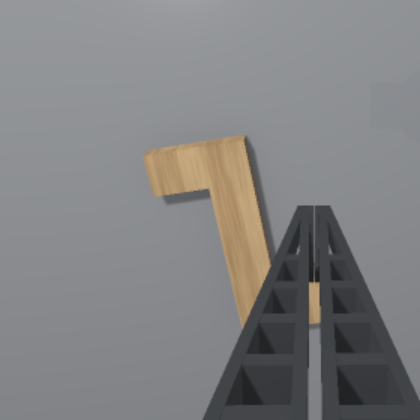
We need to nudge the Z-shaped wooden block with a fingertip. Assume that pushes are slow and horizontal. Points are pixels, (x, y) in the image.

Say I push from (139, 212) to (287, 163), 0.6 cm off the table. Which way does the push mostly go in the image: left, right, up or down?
right

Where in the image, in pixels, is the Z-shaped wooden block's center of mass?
(244, 237)

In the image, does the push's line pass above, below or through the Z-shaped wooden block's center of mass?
Above it

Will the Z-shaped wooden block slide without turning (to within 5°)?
No.
